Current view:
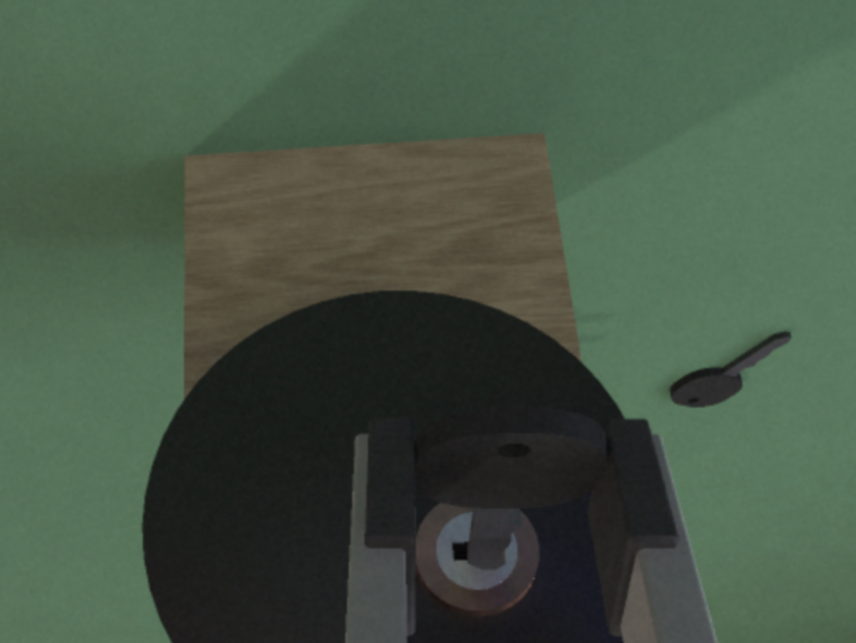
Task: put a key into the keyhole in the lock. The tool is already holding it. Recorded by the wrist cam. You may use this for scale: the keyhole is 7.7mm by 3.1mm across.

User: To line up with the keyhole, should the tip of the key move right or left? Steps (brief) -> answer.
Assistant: Tip at (488, 562), keyhole at (476, 550)
Gap along the axis ≈ 0.2 mm
Pushed straight in, it lands at (488, 563)
Its miss has a component of 14.3 px right
Scale that way ≈ 6.35 px/mm
Offset = 14.3 / 6.35 = 2.3 mm
So: Left
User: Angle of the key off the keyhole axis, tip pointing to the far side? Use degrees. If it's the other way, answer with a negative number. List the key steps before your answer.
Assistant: If it were straight, the key would be seen about 19° from end-on
It's seen about 19° from end-on
Its back end leans 19 - 19 = 0°
So: 0
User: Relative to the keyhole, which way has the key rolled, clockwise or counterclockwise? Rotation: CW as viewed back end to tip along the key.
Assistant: Clockwise
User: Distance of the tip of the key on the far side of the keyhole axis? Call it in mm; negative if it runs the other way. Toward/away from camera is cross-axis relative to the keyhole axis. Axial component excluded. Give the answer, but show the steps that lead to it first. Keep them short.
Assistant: Tip at (488, 562), keyhole at (476, 550)
Gap along the axis ≈ 0.2 mm
Pushed straight in, it lands at (488, 563)
Its miss has a component of 10.3 px to the near side
Scale that way ≈ 6.0 px/mm
Offset = 10.3 / 6.0 = 1.7 mm
So: -1.7
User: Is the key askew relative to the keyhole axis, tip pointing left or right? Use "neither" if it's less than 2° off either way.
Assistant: neither
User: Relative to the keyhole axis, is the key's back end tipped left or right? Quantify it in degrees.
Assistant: Left, 1°
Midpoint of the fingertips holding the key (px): (504, 468)
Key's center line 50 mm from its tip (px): (515, 424)
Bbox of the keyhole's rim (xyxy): [451, 539, 502, 561]
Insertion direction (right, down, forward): [0.00, 0.40, 0.92]
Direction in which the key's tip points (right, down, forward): [0.01, 0.40, 0.91]
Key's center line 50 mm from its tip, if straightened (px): (520, 426)
